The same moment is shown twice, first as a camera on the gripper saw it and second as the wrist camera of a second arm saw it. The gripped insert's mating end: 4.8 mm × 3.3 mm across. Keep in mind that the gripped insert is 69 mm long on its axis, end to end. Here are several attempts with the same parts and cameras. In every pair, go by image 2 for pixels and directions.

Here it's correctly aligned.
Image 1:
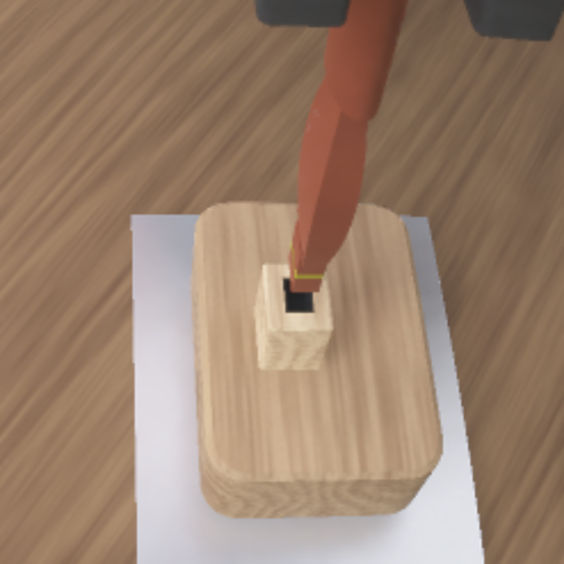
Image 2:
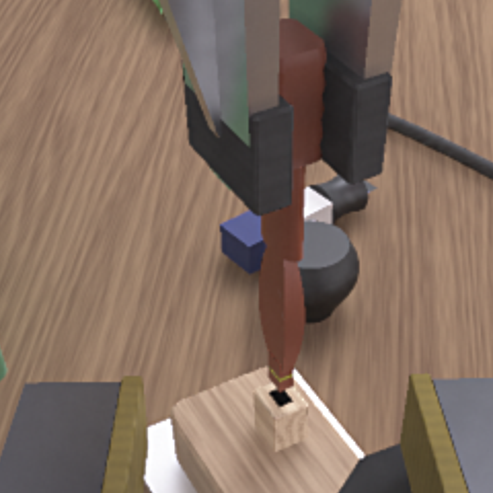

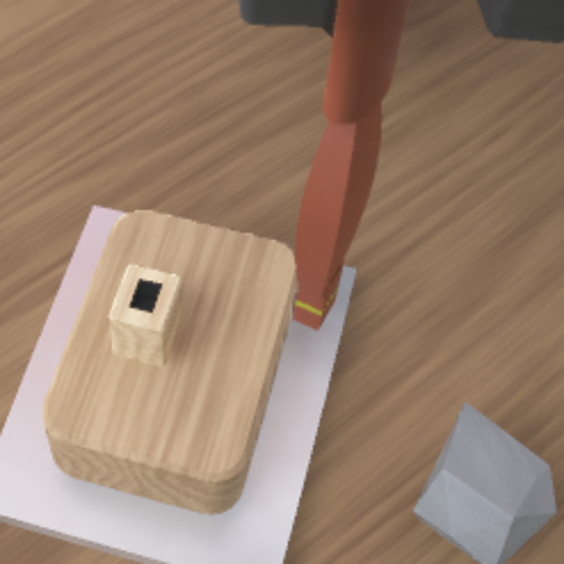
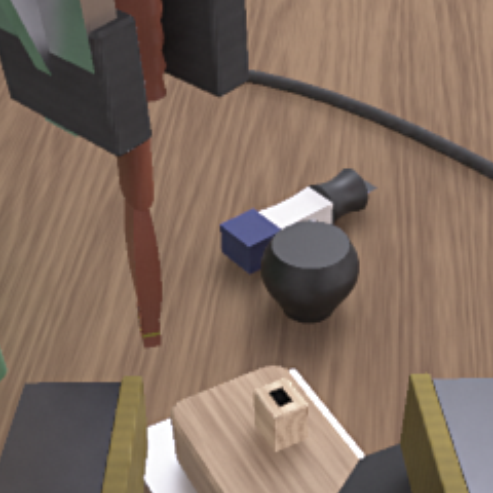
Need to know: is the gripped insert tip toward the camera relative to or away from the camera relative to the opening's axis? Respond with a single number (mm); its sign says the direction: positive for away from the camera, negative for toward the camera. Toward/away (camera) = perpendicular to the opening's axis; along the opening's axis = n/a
-1.6
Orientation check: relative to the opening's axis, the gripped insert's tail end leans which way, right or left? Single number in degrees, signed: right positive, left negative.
3
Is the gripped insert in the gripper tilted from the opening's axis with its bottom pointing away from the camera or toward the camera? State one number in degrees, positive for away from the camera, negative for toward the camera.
5
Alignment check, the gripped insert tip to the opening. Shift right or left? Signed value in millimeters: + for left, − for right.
-25.0
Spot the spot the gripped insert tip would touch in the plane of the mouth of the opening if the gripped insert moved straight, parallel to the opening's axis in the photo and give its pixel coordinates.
(161, 411)

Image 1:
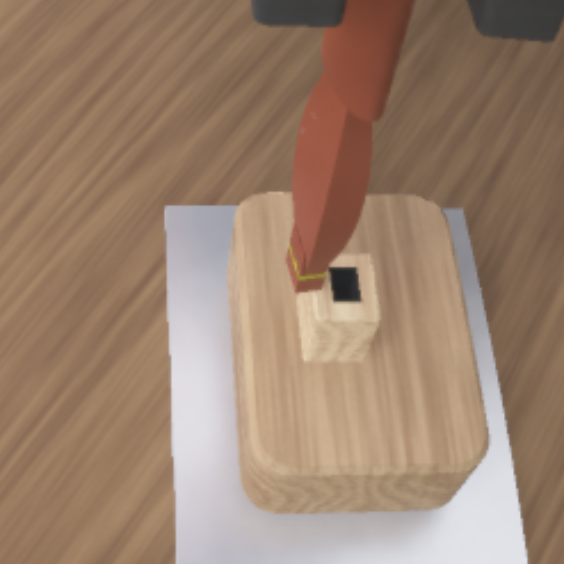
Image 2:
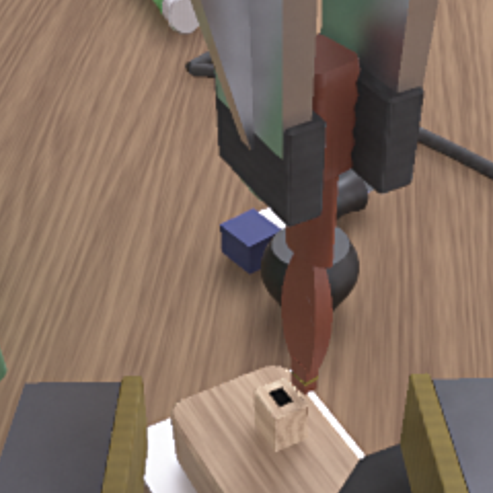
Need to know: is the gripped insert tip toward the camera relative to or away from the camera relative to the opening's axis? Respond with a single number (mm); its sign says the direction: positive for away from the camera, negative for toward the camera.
2.1
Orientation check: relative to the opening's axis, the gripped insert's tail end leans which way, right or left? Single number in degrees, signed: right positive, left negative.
0
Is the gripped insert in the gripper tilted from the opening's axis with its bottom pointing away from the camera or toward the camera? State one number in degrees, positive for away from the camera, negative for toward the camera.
0
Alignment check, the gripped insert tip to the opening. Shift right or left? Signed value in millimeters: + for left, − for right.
4.8
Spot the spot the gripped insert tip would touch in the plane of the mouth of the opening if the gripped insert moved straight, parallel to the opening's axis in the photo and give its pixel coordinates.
(303, 389)

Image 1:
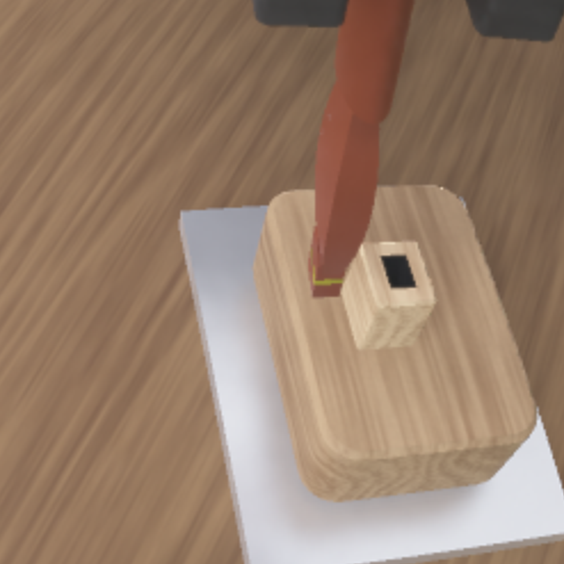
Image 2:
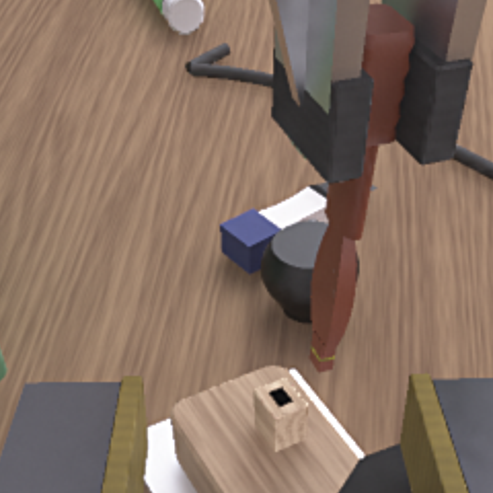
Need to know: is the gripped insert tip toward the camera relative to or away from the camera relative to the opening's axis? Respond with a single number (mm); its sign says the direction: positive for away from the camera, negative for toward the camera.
7.6
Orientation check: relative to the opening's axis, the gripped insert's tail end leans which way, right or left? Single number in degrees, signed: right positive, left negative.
5
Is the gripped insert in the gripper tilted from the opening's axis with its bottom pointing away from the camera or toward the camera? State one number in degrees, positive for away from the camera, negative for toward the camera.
-3
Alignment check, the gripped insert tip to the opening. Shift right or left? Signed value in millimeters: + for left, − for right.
8.2
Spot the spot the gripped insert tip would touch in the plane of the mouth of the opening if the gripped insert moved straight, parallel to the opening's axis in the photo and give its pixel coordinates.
(320, 372)

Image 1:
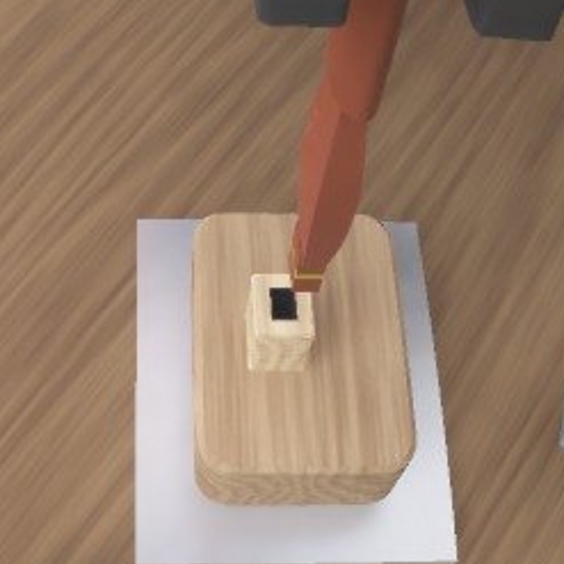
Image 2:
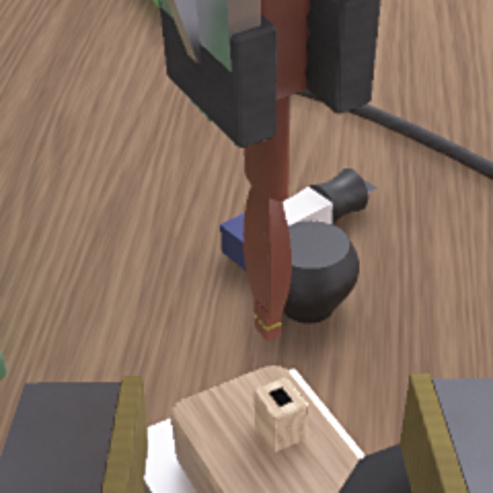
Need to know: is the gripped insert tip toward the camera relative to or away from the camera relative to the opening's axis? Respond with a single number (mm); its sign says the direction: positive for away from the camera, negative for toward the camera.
3.7
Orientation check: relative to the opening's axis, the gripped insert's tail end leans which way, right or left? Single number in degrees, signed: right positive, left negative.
0
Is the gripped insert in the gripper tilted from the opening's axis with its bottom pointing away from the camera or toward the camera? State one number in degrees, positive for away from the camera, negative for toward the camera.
2
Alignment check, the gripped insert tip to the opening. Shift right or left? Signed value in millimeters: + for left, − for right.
-2.6
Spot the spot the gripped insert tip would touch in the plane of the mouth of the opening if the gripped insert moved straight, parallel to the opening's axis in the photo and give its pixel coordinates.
(268, 384)

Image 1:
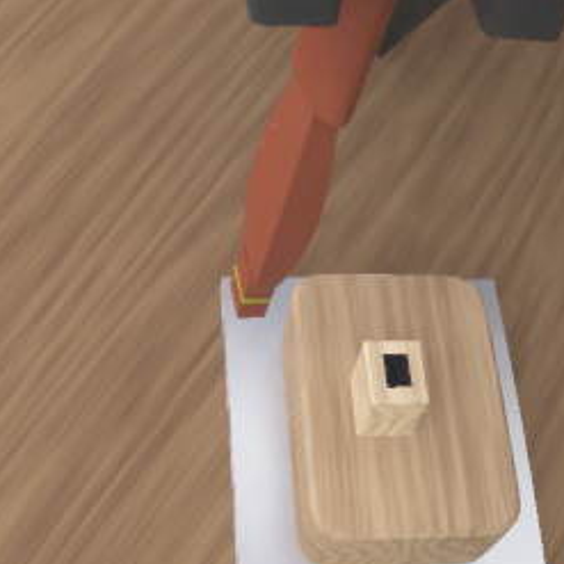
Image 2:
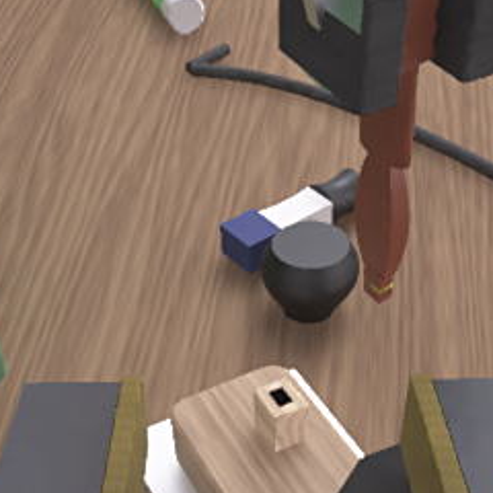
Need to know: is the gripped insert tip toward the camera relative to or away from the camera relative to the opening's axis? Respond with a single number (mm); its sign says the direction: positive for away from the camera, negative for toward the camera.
12.6
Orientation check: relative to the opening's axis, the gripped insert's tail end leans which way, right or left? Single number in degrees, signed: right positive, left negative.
-3
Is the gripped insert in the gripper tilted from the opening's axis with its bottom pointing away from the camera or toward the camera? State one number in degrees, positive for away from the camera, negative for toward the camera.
8
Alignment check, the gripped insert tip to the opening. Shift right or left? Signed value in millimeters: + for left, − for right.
18.3
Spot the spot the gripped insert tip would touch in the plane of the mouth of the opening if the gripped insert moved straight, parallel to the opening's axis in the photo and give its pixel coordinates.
(369, 359)
